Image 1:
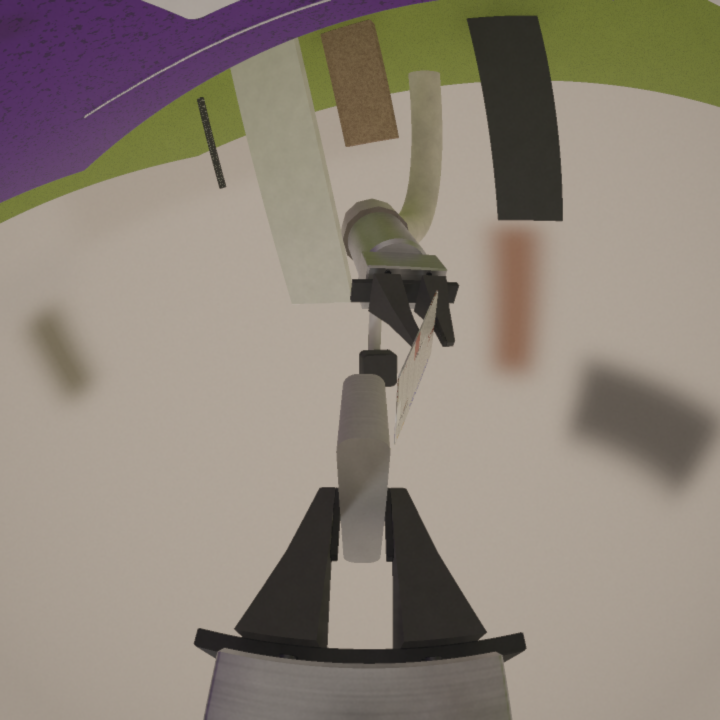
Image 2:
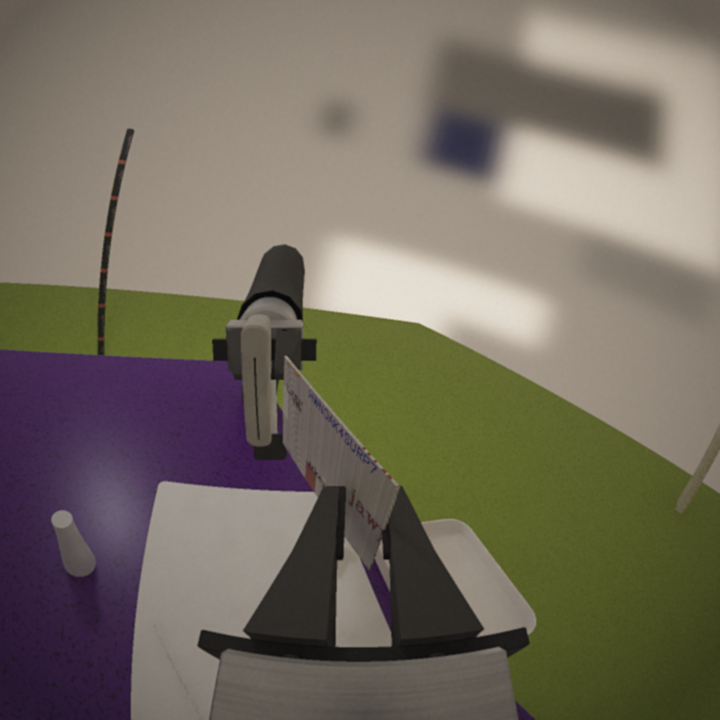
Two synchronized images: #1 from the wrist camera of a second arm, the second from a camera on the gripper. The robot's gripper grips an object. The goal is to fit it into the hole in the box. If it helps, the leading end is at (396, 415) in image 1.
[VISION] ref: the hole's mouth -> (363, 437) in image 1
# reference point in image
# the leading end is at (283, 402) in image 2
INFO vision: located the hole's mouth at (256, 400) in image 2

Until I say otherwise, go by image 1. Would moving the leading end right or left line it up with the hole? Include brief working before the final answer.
Leading end at (396, 415), hole at (363, 437)
Gap along the axis ≈ 30.6 mm
Pushed straight in, it lands at (400, 457)
Its miss has a component of 36.3 px right
Scale that way ≈ 2.31 px/mm
Offset = 36.3 / 2.31 = 15.7 mm
So: left

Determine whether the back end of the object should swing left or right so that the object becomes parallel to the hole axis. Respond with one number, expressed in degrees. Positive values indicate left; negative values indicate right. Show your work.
Leading end at (396, 415)
50 mm back along its center line: (421, 355)
If it were straight, that would be at (390, 365)
The difference has a component of 30.5 px right
At about 1.59 px/mm, that's 30.5 / 1.59 = 19.2 mm
Its back end leans asin(19.2 / 50) = 23° that way, so its leading end points left
So: +23

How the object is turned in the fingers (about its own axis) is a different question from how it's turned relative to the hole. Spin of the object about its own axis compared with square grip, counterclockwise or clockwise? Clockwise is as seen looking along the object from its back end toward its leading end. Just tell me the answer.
clockwise

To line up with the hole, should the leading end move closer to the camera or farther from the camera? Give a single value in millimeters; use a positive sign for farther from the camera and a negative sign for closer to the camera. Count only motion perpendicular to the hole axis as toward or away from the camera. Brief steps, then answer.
Image 1: leading end at (396, 415), hole at (363, 437)
Image 2: leading end at (283, 402), hole at (256, 400)
Let g be the gap along the axis, d the offset away from image 1's camera, and s the offset to the right in image 1
s ≈ 15.7 mm
In image 1 it looks 11.6 mm out along the axis: 0.68 g - 0.73 d + 0.06 s = 11.6
In image 2 it looks -1.5 mm out along the axis: 0.42 g - 0.9 d - 0.11 s = -1.5
Solving: g = 30.9 mm, d = 14.2 mm
So: -14.2

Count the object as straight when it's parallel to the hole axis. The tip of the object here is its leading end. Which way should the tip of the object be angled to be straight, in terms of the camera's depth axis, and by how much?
Toward the camera, 10°

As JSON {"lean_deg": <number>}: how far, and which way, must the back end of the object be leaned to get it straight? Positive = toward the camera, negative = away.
{"lean_deg": -10}

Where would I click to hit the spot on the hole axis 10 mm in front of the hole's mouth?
(363, 422)

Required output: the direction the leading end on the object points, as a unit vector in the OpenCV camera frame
[-0.39, 0.61, -0.69]

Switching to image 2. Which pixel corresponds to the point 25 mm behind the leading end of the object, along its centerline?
(304, 433)

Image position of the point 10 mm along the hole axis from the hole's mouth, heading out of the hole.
(255, 408)

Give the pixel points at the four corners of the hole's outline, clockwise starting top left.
(253, 359), (255, 359), (259, 438), (257, 438)

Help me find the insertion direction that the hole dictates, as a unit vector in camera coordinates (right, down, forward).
[-0.19, -0.28, 0.94]

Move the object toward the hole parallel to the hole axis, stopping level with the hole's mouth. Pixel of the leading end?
(283, 381)

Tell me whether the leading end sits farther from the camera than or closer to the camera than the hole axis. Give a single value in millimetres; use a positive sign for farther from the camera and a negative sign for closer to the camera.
-14.4

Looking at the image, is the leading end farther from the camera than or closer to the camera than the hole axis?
closer
